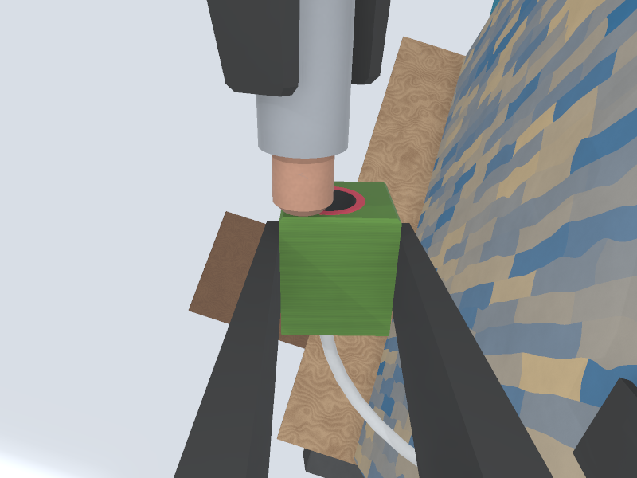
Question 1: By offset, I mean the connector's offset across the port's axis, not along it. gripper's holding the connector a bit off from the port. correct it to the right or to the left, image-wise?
to the right
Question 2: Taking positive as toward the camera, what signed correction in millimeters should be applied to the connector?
-5.4 mm
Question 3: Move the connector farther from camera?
Yes
